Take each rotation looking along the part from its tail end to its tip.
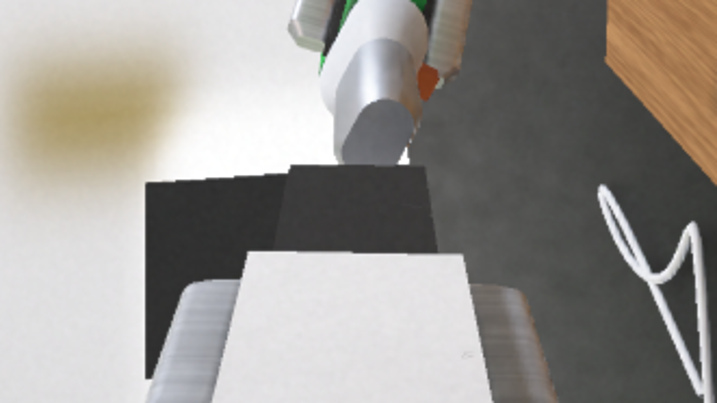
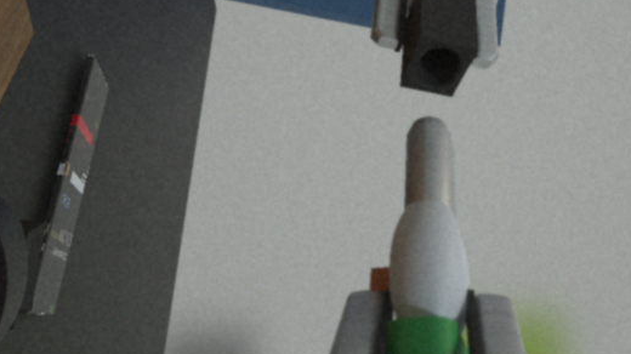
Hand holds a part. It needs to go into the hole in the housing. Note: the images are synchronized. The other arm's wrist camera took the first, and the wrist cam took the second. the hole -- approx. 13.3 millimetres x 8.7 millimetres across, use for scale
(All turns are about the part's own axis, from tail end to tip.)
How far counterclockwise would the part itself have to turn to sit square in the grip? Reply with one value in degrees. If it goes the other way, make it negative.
-10
